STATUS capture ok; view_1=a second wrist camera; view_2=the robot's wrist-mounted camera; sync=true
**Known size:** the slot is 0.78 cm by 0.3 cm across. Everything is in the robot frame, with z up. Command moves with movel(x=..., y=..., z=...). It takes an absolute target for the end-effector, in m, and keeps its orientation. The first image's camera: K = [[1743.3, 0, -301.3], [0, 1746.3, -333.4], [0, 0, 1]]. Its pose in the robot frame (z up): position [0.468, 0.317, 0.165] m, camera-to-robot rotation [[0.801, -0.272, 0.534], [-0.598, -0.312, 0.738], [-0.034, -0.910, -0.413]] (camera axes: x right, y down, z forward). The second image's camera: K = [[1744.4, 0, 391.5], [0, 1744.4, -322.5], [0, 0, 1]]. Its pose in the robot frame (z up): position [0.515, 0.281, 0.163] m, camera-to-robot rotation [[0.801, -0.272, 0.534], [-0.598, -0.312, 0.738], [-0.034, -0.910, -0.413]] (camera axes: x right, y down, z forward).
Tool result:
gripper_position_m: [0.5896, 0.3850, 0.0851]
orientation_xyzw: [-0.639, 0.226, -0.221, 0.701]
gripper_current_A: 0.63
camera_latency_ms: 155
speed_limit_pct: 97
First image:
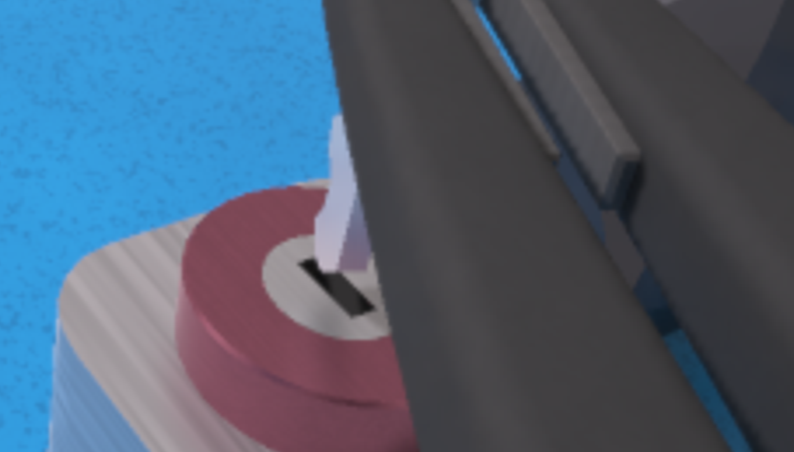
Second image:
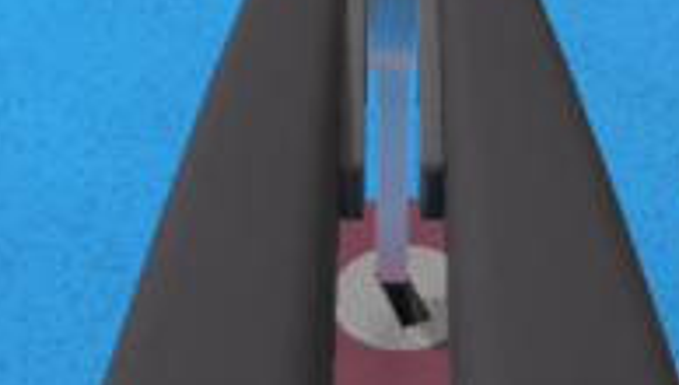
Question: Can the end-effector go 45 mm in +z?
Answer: movel(x=0.5896, y=0.3850, z=0.1301)
